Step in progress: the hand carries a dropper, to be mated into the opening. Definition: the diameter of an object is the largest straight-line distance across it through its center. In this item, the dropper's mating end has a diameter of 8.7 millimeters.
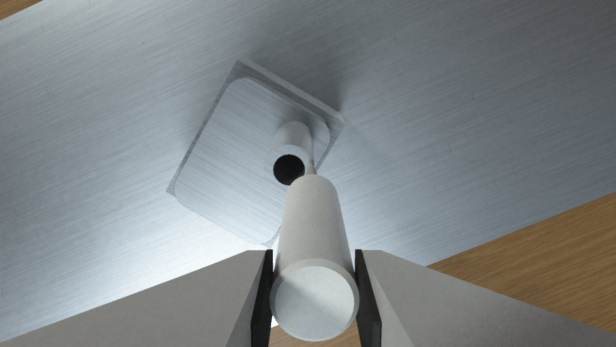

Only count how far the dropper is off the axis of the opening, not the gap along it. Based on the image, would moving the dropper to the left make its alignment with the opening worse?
No
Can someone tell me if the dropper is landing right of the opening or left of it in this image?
It's landing right of it.
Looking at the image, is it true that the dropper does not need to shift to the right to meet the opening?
Yes
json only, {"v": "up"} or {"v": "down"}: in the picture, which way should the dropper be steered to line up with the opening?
{"v": "down"}
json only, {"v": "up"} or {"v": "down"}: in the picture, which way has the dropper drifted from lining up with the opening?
{"v": "up"}
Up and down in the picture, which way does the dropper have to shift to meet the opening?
Down
